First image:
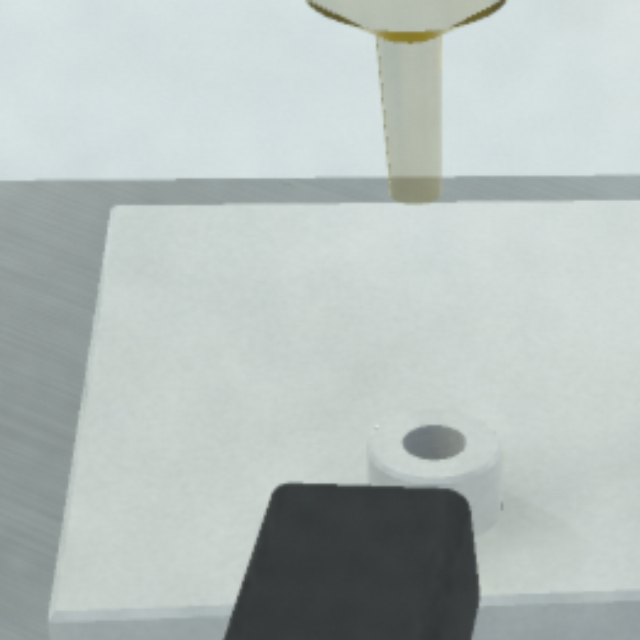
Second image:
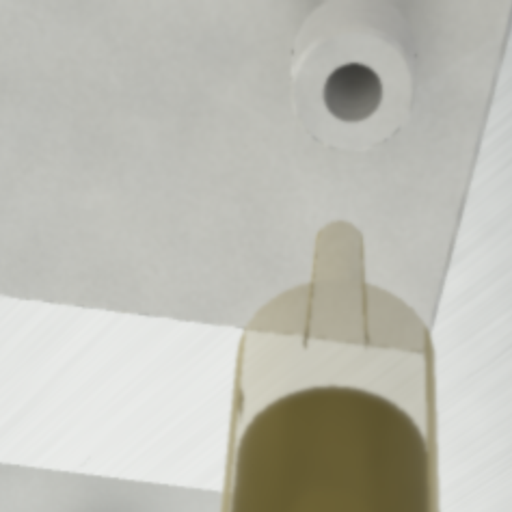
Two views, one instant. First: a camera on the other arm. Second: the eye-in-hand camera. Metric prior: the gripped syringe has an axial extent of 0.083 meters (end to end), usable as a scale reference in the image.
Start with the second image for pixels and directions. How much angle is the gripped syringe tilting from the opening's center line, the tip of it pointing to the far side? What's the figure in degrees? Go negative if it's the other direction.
-1
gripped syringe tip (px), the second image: [339, 242]
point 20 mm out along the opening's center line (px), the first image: [429, 230]
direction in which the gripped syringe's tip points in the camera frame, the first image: [-0.04, 0.75, 0.66]
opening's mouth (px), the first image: [434, 442]
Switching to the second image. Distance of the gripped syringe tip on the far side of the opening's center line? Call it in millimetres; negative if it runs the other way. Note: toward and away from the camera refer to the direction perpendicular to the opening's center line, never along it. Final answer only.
0.9
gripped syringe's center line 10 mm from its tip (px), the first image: [410, 72]
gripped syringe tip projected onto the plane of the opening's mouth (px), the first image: [422, 439]
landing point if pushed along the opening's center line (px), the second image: [345, 102]
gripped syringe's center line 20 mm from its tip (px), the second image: [333, 397]
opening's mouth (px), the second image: [352, 93]
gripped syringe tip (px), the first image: [415, 193]
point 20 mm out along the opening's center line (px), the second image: [348, 213]
